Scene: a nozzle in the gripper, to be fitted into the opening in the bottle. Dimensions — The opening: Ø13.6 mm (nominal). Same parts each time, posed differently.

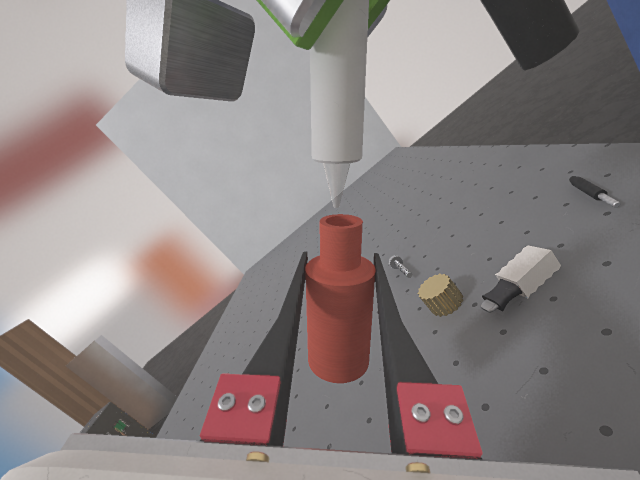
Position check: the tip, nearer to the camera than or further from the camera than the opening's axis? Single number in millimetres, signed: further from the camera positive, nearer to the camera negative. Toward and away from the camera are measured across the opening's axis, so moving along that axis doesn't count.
-6
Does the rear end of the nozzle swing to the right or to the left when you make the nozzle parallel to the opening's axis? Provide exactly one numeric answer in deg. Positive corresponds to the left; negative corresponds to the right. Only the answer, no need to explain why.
0
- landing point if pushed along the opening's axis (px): [336, 225]

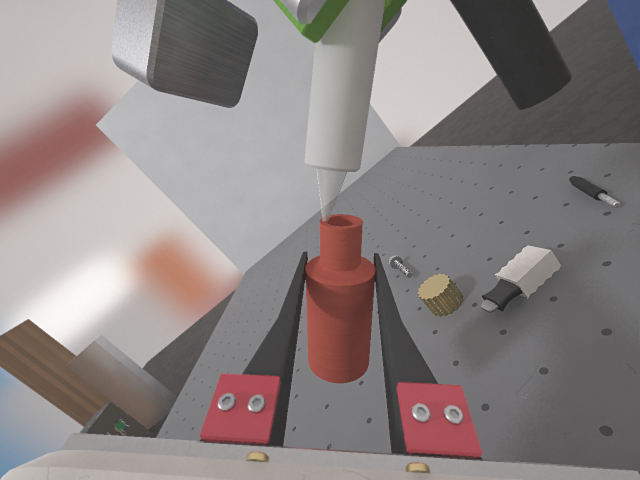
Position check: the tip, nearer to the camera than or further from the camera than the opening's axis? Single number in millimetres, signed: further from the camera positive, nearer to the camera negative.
-20
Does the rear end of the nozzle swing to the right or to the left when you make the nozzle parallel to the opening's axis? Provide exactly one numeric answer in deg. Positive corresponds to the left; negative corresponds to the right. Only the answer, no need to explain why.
+7
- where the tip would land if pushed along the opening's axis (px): [325, 239]

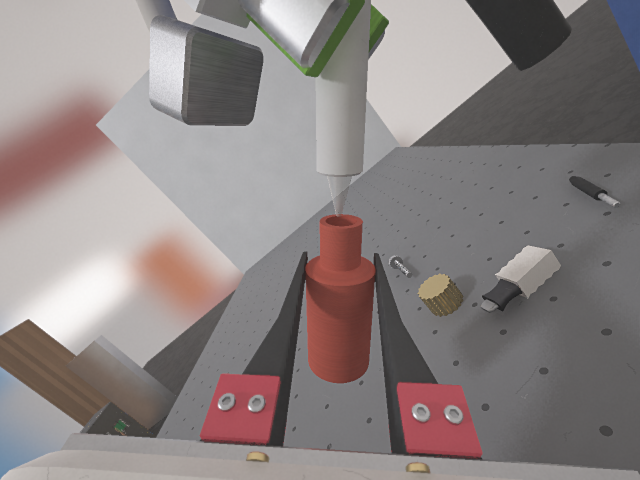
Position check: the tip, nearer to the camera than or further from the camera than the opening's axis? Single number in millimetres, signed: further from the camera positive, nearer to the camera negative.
+3
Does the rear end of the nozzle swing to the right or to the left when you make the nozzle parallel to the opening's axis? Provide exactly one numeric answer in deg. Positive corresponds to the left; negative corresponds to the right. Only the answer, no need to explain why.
0
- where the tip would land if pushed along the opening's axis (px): [338, 218]
